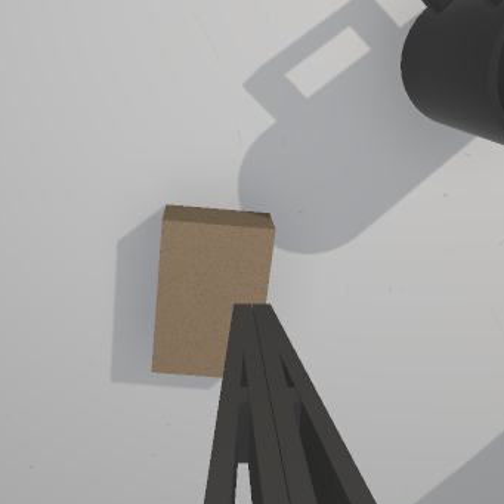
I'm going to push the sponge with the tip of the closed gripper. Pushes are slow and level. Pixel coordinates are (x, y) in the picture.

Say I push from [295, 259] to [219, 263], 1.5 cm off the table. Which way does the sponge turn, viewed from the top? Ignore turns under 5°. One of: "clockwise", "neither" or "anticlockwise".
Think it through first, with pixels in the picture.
In the picture, it goes mostly left.
The center of mass is at [210, 292].
The push's line passes above the center of mass.
Pushing left, above the center of mass, turns it counterclockwise.
Answer: anticlockwise
